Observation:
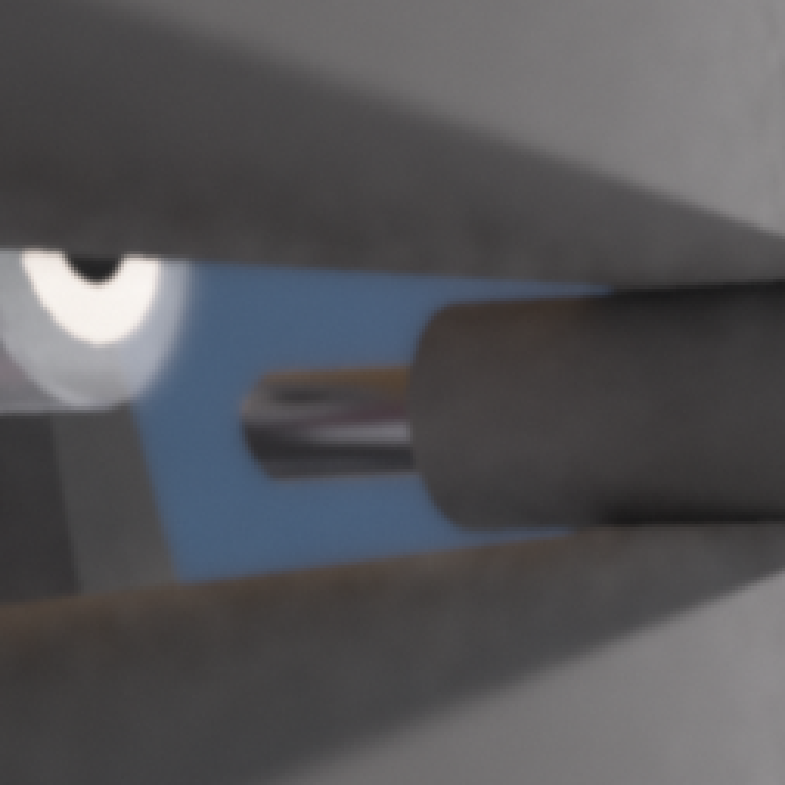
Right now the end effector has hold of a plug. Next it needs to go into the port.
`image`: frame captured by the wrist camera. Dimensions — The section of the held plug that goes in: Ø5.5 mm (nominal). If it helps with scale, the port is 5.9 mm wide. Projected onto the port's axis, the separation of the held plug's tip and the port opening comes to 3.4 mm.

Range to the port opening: 11.3 cm
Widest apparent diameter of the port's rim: 133 px
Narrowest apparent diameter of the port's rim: 76 px
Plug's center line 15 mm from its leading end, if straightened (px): (553, 418)
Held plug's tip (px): (263, 428)
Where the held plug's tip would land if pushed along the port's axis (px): (199, 430)
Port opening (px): (89, 220)
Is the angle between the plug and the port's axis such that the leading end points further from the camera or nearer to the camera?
Further
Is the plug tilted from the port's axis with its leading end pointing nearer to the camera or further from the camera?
Further
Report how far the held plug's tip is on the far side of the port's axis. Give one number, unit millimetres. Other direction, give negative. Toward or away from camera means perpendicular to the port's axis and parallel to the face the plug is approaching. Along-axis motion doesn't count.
+7
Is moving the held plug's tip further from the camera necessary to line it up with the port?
No
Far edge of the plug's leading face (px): (285, 425)
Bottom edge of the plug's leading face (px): (267, 467)
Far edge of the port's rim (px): (127, 222)
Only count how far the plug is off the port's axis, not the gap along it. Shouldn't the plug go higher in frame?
Yes
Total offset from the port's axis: 12 mm
